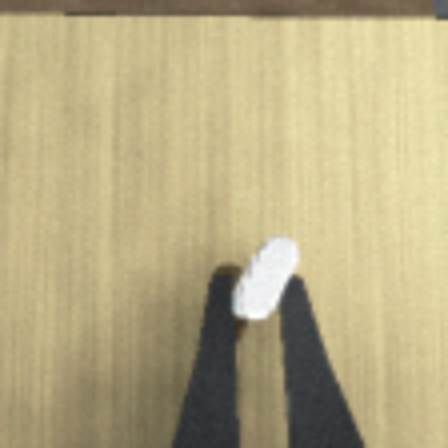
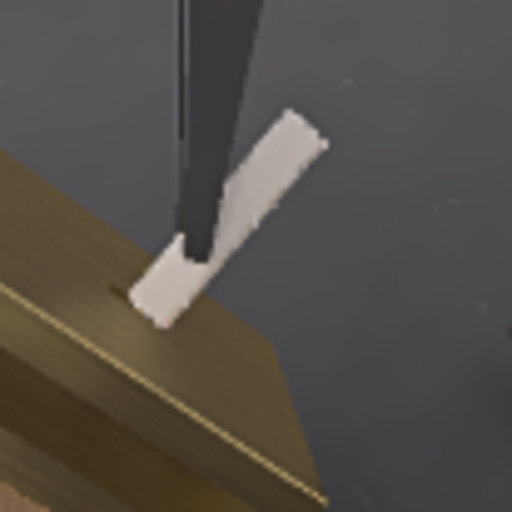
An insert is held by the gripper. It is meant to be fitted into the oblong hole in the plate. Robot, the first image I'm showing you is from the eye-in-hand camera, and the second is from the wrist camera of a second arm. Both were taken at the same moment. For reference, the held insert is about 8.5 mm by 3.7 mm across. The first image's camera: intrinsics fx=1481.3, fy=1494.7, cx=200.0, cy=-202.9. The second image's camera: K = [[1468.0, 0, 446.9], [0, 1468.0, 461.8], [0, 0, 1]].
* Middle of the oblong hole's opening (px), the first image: (228, 303)
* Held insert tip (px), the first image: (254, 284)
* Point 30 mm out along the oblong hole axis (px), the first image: (246, 315)
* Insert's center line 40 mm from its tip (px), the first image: (267, 276)
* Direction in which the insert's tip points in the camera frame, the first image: [0.00, 0.33, 0.94]
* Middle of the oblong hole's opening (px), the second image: (131, 301)
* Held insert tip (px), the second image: (146, 312)
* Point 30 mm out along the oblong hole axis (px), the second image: (242, 163)
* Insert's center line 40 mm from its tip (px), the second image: (304, 130)
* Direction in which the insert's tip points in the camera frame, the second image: [-0.67, 0.73, 0.14]
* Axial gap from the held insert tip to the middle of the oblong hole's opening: 0.8 mm
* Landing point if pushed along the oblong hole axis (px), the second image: (143, 316)
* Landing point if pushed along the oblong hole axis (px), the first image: (253, 284)

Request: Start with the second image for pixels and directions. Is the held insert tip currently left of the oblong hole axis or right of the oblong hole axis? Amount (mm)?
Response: Right, 3.1 mm

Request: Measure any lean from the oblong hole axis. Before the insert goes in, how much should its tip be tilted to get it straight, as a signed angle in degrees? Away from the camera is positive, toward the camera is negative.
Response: +3°

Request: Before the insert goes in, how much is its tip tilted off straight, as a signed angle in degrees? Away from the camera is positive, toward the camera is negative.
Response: -3°

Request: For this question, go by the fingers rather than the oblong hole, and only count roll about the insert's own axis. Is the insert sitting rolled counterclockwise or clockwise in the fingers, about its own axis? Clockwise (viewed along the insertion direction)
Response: Clockwise

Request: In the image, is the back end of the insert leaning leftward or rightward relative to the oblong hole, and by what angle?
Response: Rightward, 2°

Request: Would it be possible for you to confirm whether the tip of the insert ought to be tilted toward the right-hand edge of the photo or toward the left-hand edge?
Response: It ought to be tilted toward the right-hand edge.

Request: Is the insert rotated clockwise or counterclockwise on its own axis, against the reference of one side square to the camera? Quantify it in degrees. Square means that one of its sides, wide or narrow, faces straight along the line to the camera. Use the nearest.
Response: Unclear from this view: probably between 26 deg clockwise and 18 deg counterclockwise. I'd look again from closer, or from another side.

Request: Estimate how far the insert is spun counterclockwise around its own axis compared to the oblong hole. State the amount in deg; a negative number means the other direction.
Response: -29

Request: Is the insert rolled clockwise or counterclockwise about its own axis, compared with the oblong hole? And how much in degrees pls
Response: Clockwise, 29 deg

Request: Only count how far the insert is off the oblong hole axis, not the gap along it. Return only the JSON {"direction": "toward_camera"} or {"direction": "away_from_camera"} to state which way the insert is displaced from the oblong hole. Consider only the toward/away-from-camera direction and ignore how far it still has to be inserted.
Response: {"direction": "toward_camera"}

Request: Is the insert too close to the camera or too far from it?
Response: Too close
